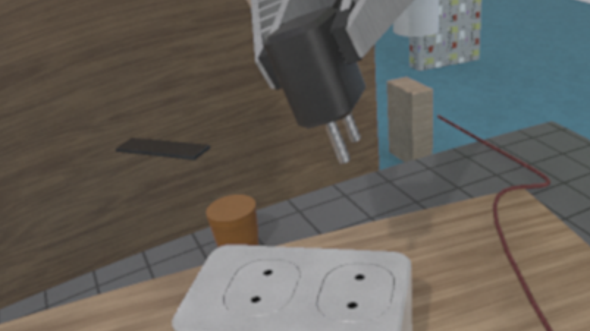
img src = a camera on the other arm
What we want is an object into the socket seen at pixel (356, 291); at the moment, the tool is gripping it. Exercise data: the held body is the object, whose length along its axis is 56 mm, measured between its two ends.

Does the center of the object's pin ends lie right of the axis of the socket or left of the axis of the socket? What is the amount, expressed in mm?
2.4 mm right
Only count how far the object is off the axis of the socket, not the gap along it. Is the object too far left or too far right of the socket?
right
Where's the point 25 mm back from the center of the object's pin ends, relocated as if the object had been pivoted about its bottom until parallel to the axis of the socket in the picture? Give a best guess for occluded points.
(346, 91)
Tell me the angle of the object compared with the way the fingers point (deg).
78.4
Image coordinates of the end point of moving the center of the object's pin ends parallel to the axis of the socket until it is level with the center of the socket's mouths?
(359, 268)
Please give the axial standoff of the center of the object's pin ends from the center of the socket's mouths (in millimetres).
58.7
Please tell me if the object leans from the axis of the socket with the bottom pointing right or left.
Right
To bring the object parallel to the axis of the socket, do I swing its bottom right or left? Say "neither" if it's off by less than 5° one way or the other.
Left
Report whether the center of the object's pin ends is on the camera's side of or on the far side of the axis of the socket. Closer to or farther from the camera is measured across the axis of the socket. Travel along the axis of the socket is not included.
Far side
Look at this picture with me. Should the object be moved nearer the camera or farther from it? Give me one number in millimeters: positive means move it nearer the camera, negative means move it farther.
+16.1 mm
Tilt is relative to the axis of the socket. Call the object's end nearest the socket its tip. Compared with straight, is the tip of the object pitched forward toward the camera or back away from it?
The tip is pitched forward toward the camera.
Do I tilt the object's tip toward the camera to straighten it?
No.
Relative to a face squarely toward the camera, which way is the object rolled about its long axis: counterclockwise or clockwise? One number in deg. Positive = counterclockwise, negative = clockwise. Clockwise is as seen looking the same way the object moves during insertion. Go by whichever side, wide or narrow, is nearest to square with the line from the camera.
-21.6
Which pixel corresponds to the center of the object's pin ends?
(350, 150)
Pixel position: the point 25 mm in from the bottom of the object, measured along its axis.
(328, 94)
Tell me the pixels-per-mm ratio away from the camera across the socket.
1.5
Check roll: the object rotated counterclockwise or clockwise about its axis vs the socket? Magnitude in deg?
2.3° clockwise
